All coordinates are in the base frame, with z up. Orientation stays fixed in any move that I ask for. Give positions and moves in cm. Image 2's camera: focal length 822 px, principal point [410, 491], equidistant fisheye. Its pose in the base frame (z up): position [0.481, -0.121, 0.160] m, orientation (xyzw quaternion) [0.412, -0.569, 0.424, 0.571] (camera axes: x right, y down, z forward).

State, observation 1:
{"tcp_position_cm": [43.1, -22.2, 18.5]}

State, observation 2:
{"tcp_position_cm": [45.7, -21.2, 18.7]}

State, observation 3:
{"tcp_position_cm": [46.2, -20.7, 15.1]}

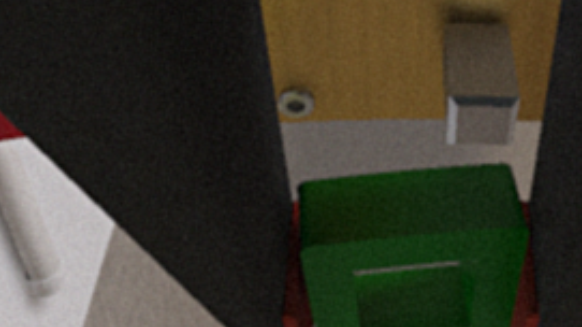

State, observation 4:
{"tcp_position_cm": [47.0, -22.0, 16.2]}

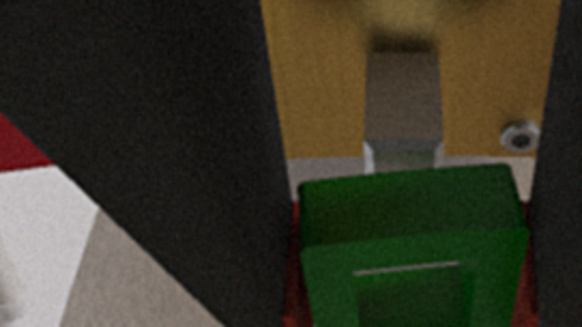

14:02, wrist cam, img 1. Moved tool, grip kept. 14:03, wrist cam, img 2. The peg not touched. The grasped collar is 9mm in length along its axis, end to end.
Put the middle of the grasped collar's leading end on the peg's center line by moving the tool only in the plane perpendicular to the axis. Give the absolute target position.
[46.9, -22.1, 16.2]
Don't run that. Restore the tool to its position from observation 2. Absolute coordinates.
[45.7, -21.2, 18.7]
